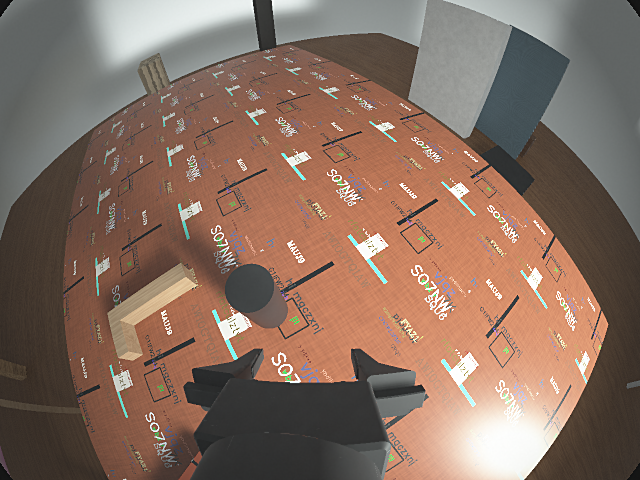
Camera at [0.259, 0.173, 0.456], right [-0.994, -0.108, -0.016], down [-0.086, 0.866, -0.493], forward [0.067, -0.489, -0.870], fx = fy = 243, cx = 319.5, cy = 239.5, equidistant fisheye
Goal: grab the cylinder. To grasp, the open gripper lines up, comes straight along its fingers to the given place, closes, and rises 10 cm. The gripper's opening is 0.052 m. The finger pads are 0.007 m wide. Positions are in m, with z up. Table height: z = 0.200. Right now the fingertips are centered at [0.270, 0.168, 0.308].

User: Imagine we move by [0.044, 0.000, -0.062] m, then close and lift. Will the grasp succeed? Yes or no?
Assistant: No

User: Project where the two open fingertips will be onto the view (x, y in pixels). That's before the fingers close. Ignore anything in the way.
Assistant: [232, 348] and [290, 351]

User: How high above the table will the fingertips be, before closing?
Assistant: 0.046 m

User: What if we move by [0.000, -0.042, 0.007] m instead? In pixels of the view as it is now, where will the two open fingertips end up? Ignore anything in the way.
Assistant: [272, 284] and [357, 283]

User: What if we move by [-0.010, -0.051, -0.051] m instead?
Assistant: [298, 299] and [360, 297]

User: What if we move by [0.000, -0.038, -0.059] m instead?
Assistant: [286, 313] and [347, 313]

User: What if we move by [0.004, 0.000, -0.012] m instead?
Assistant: [262, 353] and [342, 353]

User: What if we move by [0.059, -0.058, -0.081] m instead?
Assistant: [236, 291] and [286, 292]

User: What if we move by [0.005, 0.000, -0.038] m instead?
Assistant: [268, 354] and [338, 355]

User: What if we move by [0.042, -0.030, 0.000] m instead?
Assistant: [212, 297] and [288, 299]

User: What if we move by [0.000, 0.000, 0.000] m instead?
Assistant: [263, 353] and [351, 353]
